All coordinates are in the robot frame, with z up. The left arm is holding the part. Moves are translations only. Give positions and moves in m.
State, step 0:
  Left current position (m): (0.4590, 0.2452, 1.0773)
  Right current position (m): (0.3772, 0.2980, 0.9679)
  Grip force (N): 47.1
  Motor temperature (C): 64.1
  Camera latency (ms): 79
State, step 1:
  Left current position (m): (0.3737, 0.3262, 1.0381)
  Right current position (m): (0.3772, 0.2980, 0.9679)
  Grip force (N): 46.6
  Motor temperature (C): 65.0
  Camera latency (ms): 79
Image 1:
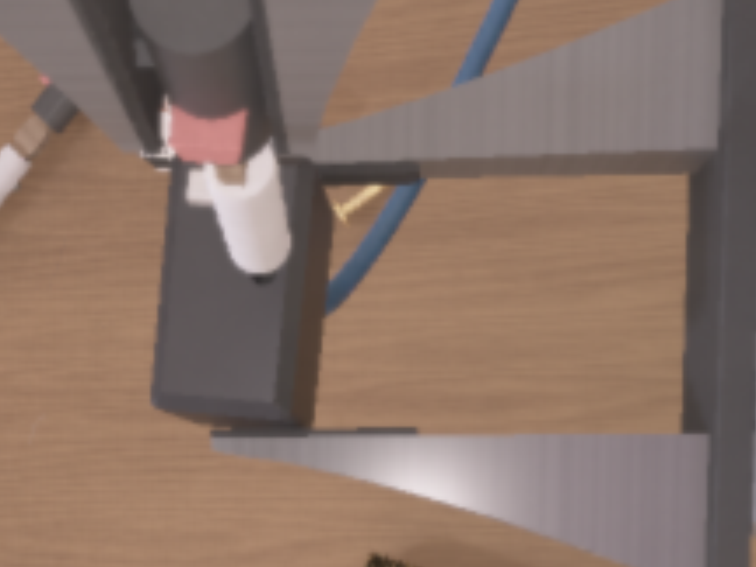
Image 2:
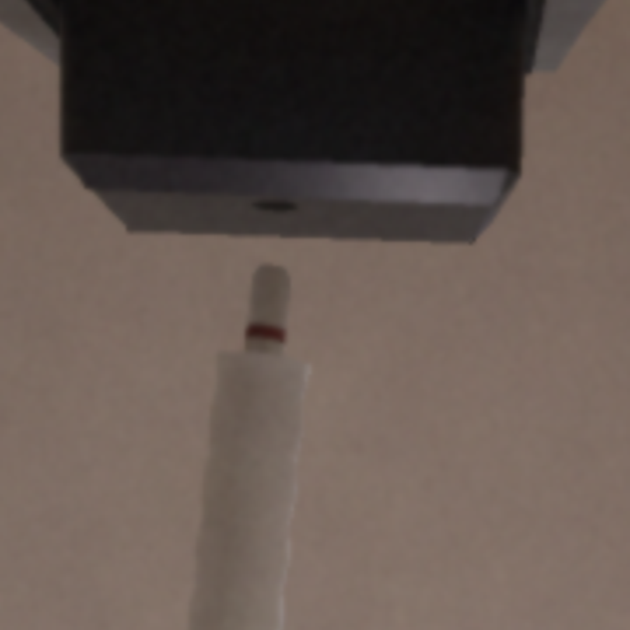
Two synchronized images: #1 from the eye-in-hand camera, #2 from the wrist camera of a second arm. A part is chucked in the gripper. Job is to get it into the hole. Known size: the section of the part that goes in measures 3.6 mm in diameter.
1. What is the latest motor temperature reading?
65.0 C

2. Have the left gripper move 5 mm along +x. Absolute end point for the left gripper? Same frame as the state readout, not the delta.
(0.3787, 0.3262, 1.0381)
